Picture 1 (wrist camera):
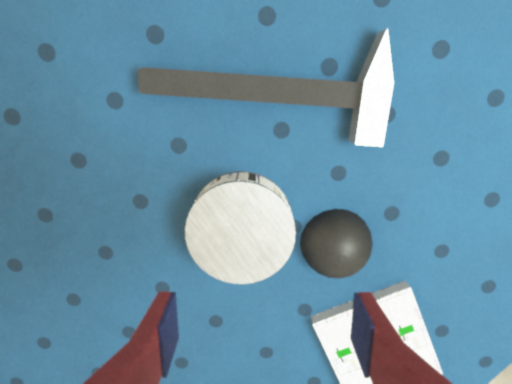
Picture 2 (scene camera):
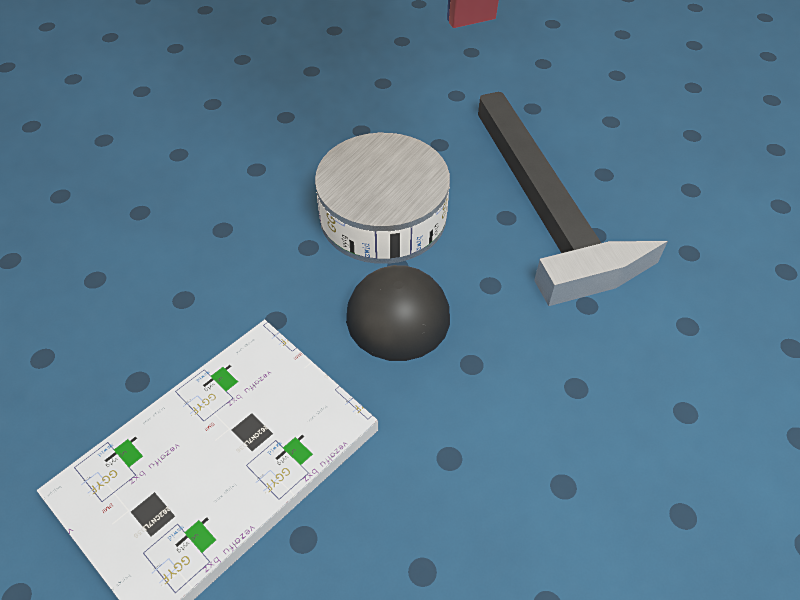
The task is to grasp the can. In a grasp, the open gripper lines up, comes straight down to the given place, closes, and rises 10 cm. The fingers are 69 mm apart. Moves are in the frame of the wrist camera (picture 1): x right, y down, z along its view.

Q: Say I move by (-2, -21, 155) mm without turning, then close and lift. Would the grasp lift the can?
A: No

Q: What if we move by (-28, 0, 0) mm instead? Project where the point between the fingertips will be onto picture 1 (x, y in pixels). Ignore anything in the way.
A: (193, 315)

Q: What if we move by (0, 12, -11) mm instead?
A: (265, 357)

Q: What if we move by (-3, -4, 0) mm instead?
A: (256, 304)

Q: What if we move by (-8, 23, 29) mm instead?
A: (245, 342)
